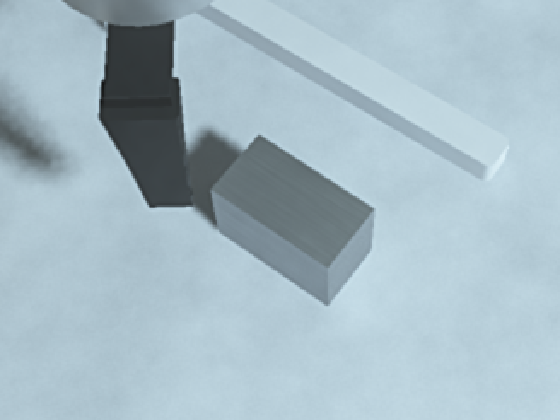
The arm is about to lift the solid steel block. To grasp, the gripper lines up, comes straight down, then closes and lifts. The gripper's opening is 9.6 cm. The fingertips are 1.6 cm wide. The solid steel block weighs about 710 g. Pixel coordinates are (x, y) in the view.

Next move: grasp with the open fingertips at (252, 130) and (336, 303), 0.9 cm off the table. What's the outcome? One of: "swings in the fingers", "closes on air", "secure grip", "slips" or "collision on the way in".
secure grip
